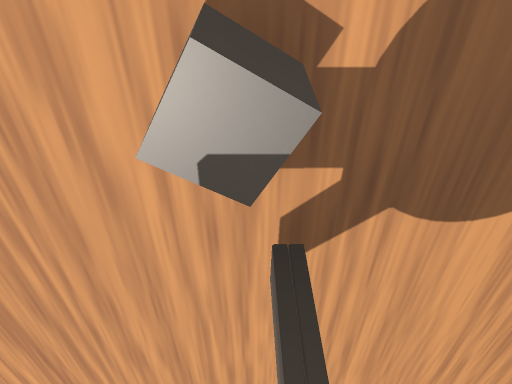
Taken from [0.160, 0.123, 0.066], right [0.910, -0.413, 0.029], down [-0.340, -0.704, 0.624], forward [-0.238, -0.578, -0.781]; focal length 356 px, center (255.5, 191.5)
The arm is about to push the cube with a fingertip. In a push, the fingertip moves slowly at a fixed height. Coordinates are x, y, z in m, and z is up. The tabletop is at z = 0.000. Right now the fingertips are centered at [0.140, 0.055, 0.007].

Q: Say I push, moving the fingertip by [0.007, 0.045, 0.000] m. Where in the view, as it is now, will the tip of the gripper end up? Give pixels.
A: [229, 98]

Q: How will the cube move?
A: It slides along with almost no turn.

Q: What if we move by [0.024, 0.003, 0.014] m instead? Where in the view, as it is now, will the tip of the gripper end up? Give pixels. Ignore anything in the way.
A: [394, 270]
